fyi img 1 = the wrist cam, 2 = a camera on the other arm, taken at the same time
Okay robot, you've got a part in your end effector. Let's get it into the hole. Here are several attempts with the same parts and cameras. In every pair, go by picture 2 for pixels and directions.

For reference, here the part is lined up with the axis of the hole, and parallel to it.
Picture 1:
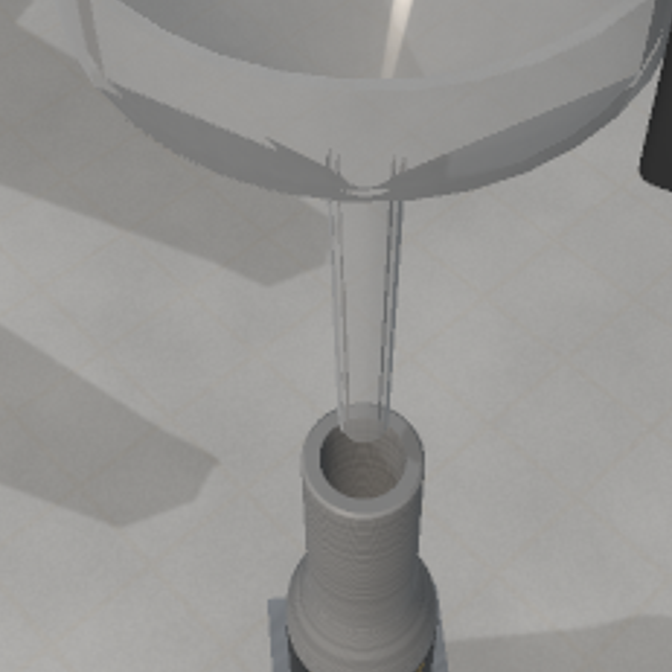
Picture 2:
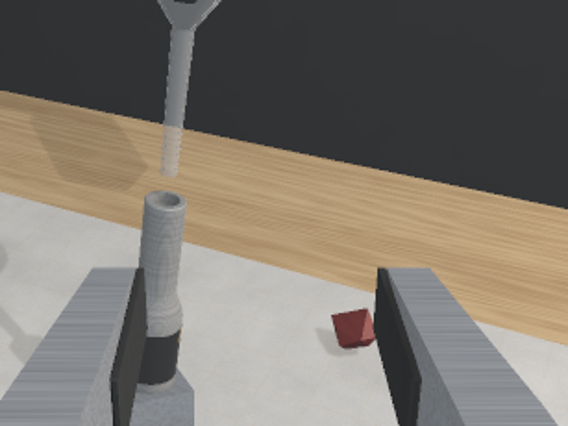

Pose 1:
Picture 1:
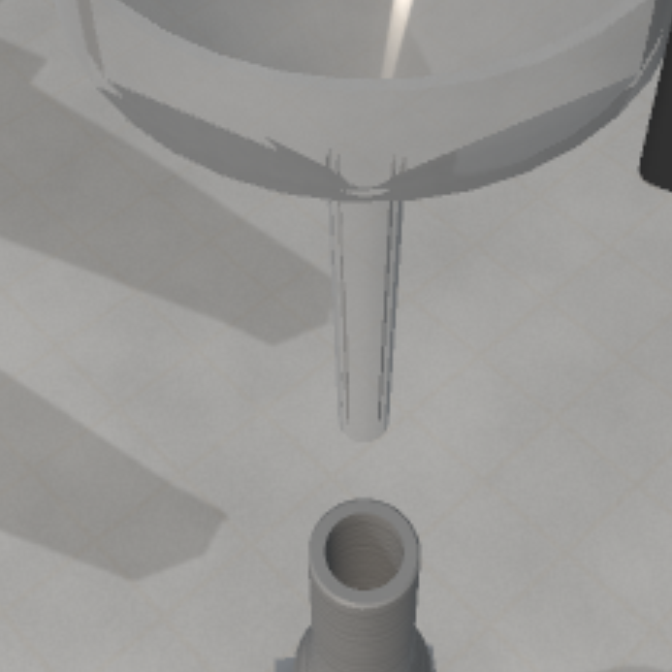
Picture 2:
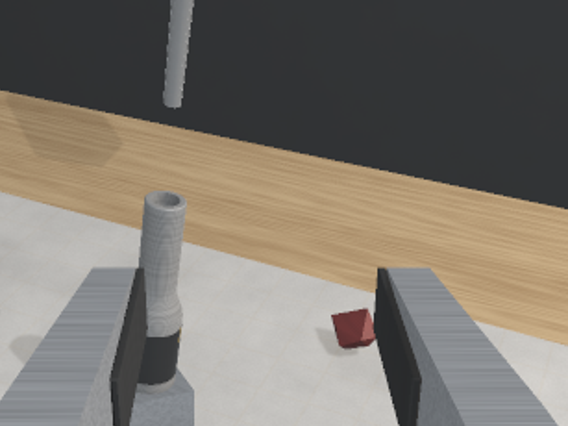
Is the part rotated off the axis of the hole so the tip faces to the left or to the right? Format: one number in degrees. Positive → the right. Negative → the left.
0
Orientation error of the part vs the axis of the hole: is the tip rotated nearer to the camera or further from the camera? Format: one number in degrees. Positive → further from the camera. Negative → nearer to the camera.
0
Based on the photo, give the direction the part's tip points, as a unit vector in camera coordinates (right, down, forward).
[-0.14, 0.81, 0.57]

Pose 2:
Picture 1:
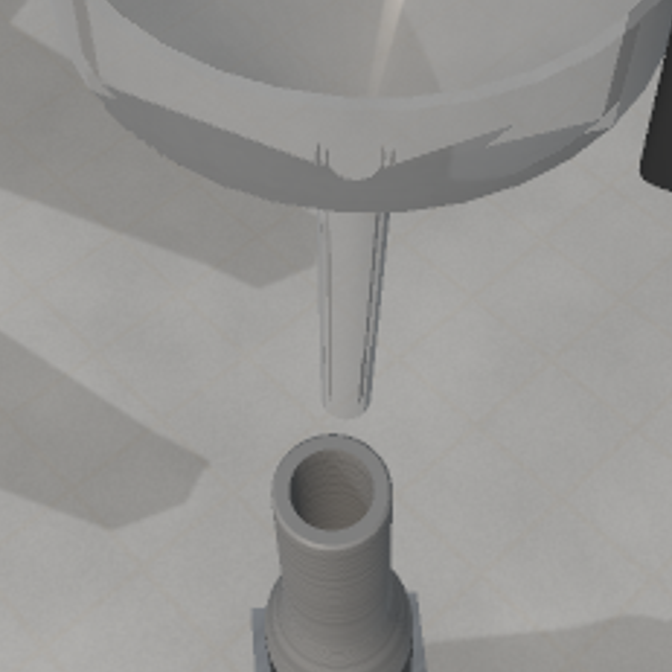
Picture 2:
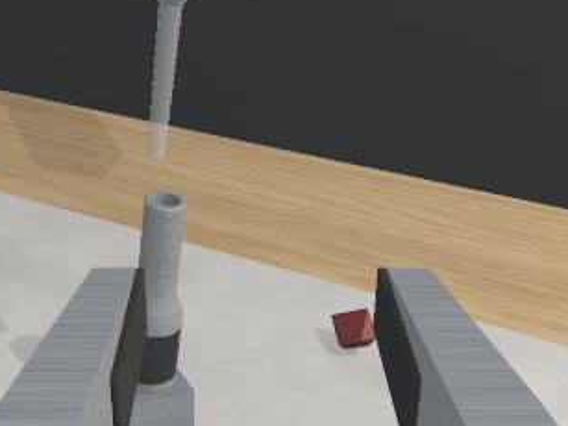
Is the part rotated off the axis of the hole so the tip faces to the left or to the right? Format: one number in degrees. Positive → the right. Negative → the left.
0
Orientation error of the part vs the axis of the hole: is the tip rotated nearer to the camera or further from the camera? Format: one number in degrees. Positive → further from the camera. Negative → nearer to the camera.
-2
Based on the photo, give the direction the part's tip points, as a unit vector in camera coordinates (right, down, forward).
[-0.14, 0.83, 0.54]

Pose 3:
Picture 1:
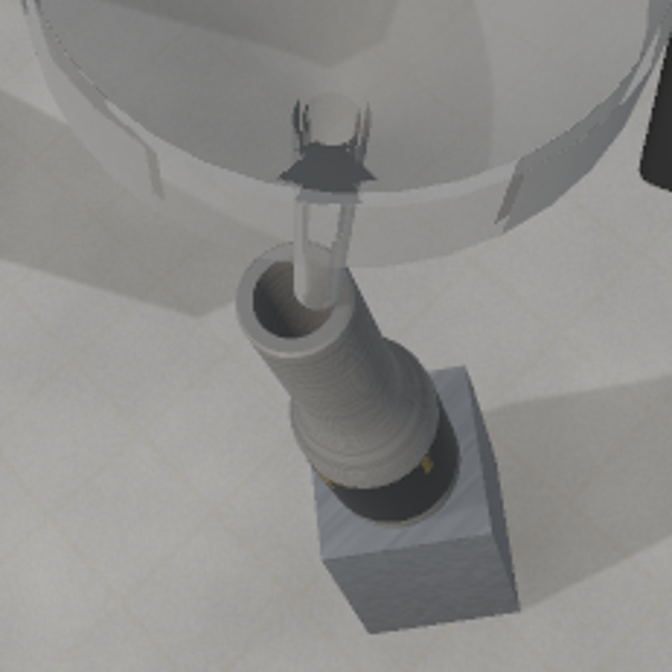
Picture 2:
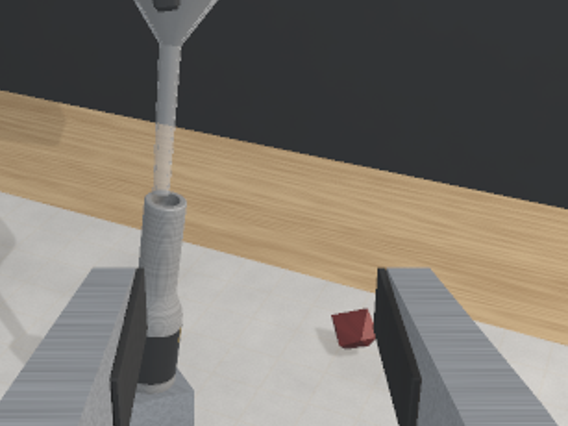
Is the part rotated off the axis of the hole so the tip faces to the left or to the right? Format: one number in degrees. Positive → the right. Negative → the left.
2
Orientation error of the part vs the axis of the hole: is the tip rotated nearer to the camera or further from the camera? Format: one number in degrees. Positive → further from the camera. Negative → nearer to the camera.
-13
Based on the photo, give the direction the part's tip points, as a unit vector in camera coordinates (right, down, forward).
[-0.10, 0.92, 0.38]

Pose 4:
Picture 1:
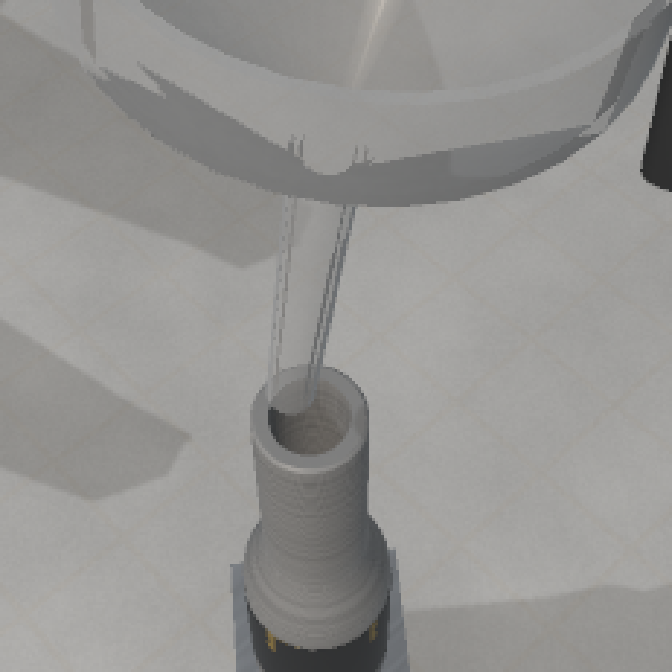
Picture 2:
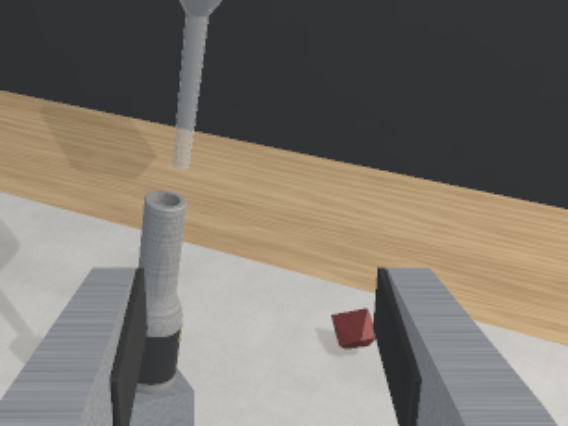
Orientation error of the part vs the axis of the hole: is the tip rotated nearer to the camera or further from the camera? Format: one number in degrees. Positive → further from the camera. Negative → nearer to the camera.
-6
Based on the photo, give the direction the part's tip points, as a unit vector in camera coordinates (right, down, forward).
[-0.14, 0.87, 0.48]
